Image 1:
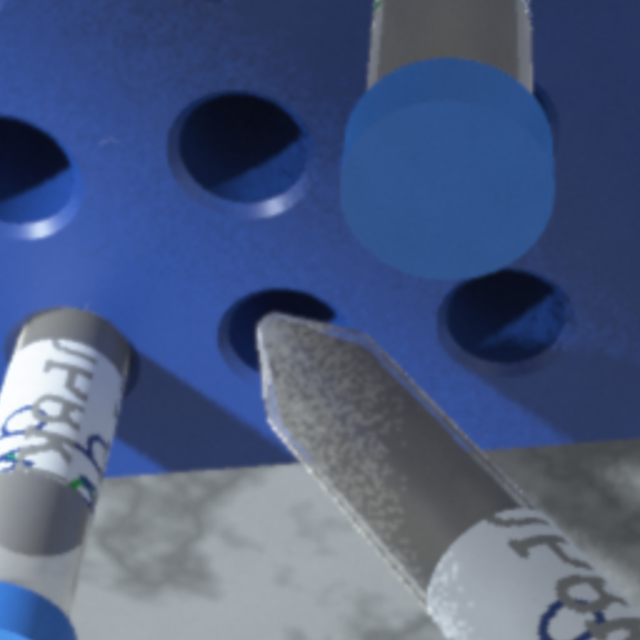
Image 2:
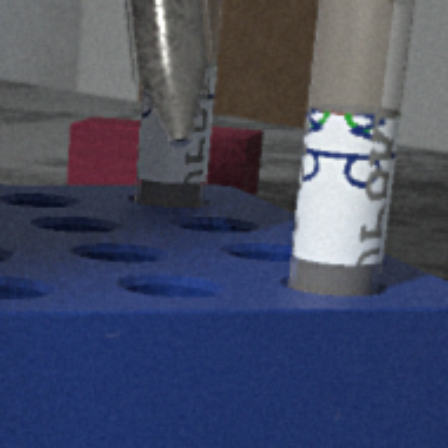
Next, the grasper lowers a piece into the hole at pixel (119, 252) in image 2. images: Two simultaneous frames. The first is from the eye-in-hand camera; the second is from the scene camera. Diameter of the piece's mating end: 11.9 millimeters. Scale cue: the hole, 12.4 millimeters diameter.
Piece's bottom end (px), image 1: (271, 327)
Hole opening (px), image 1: (241, 156)
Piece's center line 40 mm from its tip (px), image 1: (503, 583)
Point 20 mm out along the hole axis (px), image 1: (218, 284)
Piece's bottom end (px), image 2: (181, 142)
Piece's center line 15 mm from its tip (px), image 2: (170, 46)
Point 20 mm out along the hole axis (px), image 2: (129, 111)
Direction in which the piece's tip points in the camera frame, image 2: [0.07, 0.98, -0.18]
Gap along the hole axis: 0.0154 m
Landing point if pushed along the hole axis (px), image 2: (172, 249)
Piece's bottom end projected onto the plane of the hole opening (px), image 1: (286, 229)
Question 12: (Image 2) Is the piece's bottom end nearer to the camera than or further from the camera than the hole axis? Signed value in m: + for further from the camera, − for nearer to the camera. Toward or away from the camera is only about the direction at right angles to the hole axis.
+0.0054
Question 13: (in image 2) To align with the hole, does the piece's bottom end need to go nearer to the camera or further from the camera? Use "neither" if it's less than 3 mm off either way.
Nearer
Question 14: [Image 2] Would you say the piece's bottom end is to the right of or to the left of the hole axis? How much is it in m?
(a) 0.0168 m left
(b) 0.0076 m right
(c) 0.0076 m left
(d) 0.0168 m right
b
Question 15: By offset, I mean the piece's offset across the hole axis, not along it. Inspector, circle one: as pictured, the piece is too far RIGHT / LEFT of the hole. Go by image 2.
Right
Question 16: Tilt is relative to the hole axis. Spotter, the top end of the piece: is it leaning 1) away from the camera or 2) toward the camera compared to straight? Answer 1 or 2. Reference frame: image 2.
1
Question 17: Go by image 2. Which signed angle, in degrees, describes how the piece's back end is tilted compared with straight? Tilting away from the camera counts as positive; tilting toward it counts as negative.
+30.8°
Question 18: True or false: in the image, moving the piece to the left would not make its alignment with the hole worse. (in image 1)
True
